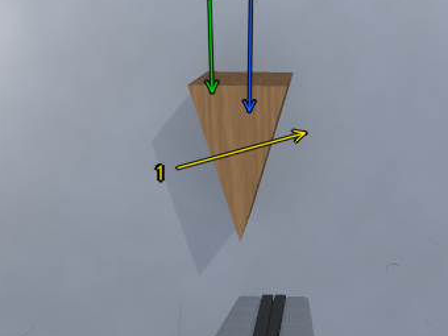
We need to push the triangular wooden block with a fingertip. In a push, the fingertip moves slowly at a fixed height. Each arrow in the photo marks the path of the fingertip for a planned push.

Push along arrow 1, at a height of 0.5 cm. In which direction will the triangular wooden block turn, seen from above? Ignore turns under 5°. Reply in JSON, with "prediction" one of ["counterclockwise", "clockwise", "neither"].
{"prediction": "counterclockwise"}
